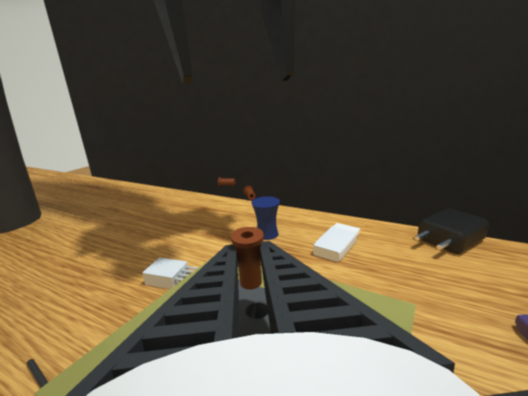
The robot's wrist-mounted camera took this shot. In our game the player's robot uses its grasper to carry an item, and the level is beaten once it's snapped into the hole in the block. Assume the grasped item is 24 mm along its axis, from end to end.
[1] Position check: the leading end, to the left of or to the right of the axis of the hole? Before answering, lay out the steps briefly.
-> Leading end at (250, 281), hole at (257, 309)
Gap along the axis ≈ 12.7 mm
Pushed straight in, it lands at (252, 305)
Its miss has a component of 4.3 px to the left
Scale that way ≈ 2.26 px/mm
Offset = 4.3 / 2.26 = 1.9 mm
Answer: Left

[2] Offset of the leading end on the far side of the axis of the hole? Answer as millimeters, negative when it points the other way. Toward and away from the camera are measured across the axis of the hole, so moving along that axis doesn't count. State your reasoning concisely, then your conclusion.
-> Leading end at (250, 281), hole at (257, 309)
Gap along the axis ≈ 12.7 mm
Pushed straight in, it lands at (252, 305)
Its miss has a component of 4.4 px further from the camera
Scale that way ≈ 1.59 px/mm
Offset = 4.4 / 1.59 = 2.8 mm
Answer: 2.8

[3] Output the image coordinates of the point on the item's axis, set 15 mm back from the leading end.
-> (248, 253)

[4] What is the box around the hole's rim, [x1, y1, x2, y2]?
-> [246, 301, 268, 317]

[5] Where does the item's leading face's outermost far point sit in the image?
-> (250, 274)

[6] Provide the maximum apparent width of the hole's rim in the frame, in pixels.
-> 23 px

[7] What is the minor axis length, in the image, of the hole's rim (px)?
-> 16 px

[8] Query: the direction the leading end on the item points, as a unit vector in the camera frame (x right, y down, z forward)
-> [0.05, 0.91, 0.41]
